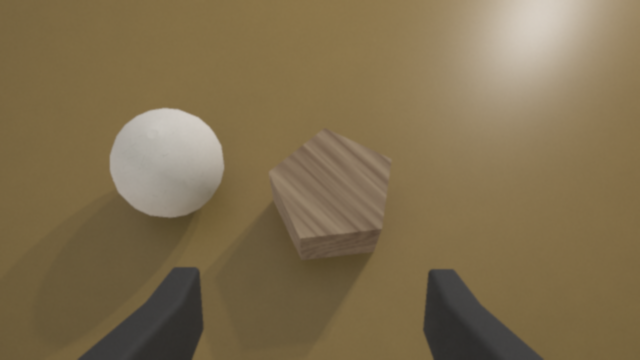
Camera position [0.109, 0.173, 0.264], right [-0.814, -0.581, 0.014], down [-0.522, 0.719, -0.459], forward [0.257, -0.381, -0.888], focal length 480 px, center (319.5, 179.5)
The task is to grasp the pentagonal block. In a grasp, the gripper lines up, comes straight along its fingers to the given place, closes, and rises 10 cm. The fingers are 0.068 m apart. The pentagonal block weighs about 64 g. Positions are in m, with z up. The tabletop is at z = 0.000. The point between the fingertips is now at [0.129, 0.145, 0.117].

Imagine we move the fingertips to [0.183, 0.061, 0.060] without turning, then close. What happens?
The fingers miss it, and close on air.

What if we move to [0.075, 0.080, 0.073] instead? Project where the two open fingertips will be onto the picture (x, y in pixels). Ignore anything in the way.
[430, 275] and [596, 276]

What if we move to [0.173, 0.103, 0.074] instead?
[212, 187] and [366, 189]

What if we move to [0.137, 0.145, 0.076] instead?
[207, 313] and [384, 314]
